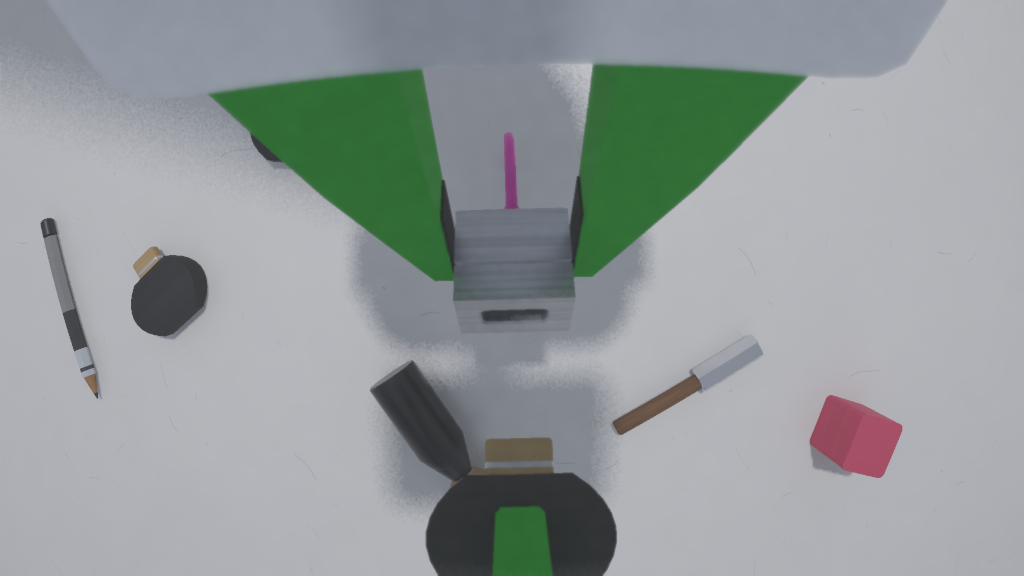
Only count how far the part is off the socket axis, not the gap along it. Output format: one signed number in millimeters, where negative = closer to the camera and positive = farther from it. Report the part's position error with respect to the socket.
2.2
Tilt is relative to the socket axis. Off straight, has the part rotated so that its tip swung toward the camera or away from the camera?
Toward the camera
